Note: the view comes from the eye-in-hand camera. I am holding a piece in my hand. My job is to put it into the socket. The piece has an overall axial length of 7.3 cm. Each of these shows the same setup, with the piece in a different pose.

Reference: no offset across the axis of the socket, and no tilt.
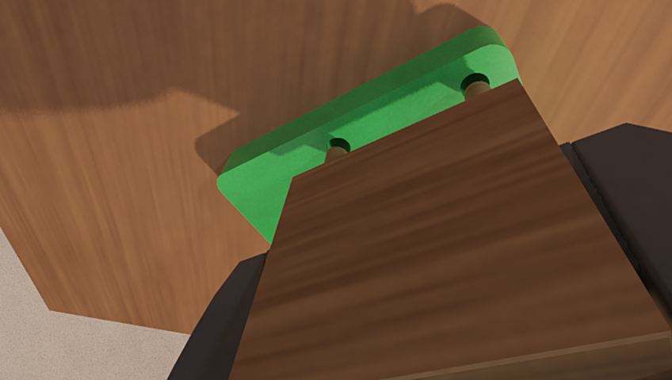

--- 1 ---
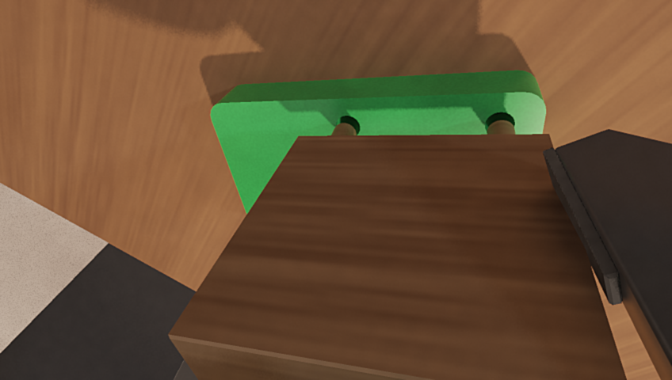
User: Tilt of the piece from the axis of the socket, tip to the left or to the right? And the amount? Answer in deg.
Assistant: 0°

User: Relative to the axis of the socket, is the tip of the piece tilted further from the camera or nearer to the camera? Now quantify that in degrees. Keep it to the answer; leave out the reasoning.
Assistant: 0°

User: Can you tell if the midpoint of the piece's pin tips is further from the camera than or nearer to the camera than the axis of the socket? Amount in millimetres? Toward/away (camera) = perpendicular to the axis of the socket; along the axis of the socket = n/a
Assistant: 0.0 mm

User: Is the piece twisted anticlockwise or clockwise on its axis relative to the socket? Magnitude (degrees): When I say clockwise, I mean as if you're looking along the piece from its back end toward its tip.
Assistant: 0°
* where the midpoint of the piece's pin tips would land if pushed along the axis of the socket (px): [419, 126]
